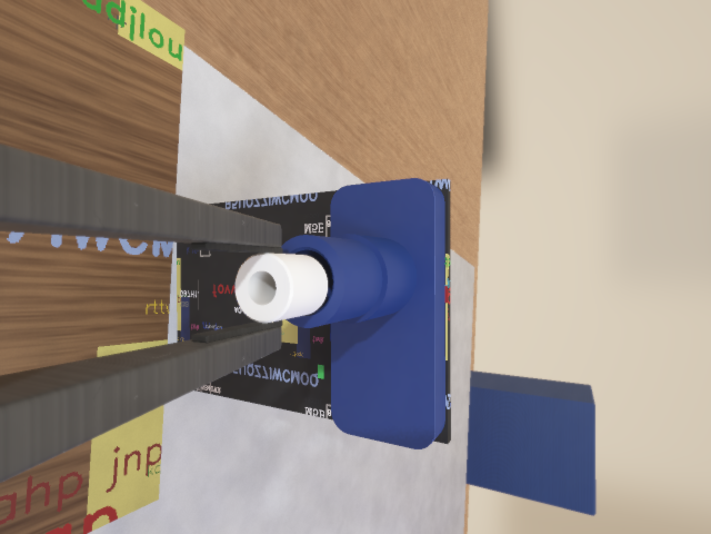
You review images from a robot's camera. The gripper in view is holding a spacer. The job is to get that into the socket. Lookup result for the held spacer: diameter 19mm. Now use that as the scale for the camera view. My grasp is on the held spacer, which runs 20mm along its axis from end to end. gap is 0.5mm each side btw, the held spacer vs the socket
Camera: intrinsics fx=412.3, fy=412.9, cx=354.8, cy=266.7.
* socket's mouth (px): [304, 281]
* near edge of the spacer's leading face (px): [327, 283]
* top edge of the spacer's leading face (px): [298, 254]
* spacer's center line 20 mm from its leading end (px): [262, 287]
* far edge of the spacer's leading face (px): [275, 286]
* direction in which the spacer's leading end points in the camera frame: [0.39, 0.00, 0.92]
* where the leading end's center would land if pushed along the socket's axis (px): [302, 284]
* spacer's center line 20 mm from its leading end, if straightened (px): [256, 288]
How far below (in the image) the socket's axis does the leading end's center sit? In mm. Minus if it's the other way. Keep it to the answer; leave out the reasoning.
+1.0
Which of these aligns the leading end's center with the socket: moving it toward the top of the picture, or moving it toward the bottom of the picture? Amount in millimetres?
up, 1.0 mm
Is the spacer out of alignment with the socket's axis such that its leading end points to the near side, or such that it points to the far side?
far side
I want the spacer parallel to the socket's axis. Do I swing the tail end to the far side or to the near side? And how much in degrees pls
far side, 6°
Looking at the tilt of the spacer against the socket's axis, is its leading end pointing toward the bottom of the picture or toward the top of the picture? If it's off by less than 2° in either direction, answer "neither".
neither
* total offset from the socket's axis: 1.3 mm
